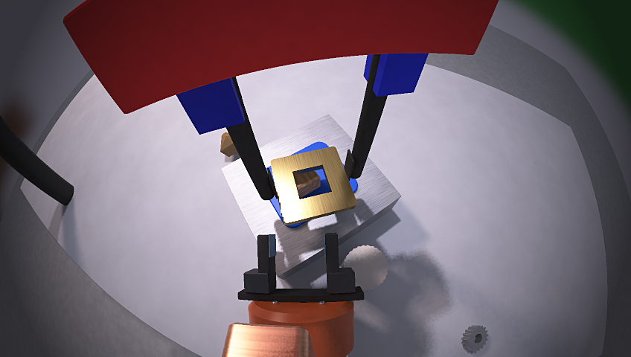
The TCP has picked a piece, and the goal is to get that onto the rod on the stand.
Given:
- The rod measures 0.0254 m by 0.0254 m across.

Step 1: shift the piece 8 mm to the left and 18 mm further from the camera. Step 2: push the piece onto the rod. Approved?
Not yet. Turn the piece 17° anticlockwise, as seen from its tail end. Then make that move, and push it straight on.
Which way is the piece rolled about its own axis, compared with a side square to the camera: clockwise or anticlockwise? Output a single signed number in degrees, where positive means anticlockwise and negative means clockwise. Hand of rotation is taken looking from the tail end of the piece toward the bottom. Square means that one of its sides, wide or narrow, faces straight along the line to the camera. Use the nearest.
14
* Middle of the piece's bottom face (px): (311, 185)
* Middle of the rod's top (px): (300, 172)
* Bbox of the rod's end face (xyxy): [284, 159, 317, 187]
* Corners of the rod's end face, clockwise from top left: (284, 169), (304, 159), (317, 175), (296, 187)
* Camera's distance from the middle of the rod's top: 21.2 cm
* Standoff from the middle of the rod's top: 8 mm
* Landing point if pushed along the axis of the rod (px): (311, 189)
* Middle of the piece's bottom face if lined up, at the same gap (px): (300, 168)
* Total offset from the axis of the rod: 20 mm
